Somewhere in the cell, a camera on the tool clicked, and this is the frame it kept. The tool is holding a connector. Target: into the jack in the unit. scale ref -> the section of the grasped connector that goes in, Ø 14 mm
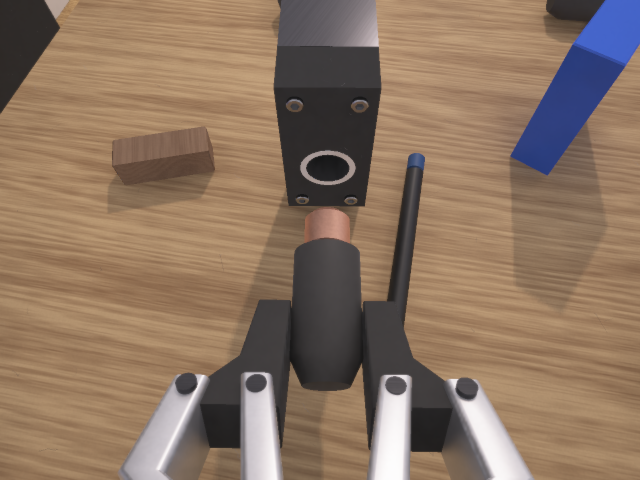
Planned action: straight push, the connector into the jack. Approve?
Yes. It's lined up and straight, so slide it straight in.
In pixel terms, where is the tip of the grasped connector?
(327, 215)
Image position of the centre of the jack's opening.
(327, 168)
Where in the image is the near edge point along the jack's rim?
(327, 154)
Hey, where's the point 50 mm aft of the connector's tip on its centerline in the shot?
(326, 377)
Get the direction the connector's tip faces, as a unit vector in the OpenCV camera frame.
[0.01, -0.88, 0.48]
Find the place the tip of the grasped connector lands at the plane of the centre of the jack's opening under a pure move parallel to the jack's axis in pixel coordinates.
(327, 169)
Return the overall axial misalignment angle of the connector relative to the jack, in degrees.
0.2°
